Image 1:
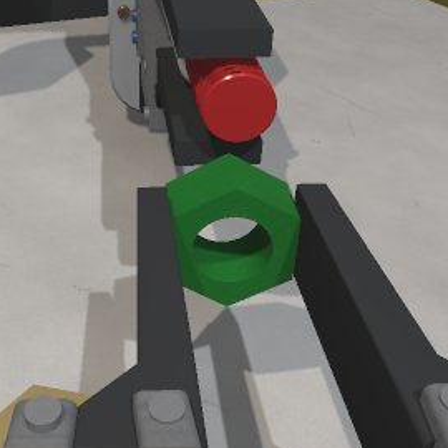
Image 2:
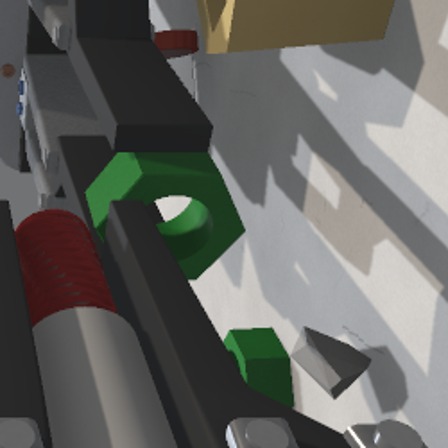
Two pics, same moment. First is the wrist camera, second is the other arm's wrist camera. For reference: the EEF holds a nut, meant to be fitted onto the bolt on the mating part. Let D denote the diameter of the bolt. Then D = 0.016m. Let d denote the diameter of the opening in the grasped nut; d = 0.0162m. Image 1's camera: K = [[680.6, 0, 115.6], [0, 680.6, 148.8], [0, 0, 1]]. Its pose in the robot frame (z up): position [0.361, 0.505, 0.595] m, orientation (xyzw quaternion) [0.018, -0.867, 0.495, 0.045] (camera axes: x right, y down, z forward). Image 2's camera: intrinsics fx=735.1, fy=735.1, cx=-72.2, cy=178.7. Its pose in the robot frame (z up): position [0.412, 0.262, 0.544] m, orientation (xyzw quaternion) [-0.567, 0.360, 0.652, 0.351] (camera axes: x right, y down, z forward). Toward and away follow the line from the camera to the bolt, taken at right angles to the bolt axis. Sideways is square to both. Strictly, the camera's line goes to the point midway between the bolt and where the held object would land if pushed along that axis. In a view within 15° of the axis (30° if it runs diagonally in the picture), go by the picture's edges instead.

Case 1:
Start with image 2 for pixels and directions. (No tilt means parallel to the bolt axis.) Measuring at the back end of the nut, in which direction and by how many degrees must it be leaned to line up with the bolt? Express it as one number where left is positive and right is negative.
+3°

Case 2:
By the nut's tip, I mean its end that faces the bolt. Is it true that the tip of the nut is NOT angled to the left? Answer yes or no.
no
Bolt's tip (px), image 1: [239, 109]
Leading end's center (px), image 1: [224, 211]
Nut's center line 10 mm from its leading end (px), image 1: [229, 239]
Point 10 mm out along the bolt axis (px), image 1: [249, 131]
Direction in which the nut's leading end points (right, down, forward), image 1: [0.02, -0.50, 0.87]
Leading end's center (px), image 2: [170, 230]
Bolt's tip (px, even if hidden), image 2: [50, 240]
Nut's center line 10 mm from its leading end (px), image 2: [158, 202]
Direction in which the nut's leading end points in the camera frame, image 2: [-0.03, 0.52, -0.85]
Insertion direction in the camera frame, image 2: [0.00, 0.49, -0.87]
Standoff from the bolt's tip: 1 mm
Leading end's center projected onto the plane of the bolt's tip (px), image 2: [171, 232]
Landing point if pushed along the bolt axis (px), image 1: [223, 209]

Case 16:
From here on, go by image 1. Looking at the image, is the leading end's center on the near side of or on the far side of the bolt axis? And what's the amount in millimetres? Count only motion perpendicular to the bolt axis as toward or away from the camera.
Far side, 22 mm

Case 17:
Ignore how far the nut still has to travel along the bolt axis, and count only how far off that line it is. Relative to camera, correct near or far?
Near
